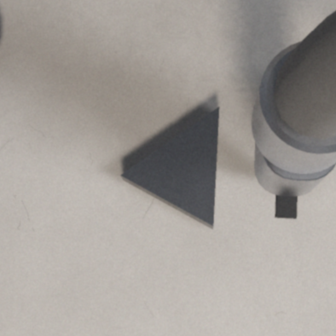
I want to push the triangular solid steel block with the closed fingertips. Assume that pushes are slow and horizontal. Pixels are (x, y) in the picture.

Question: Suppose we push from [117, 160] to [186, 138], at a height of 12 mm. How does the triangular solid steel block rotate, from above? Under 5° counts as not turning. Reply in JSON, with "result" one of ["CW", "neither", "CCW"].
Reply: {"result": "CW"}
